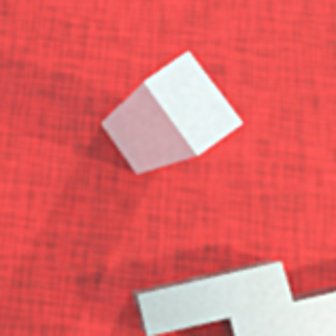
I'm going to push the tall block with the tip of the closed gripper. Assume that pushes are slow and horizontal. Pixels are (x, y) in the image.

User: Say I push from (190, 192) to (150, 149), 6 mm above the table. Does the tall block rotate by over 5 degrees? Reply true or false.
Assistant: false
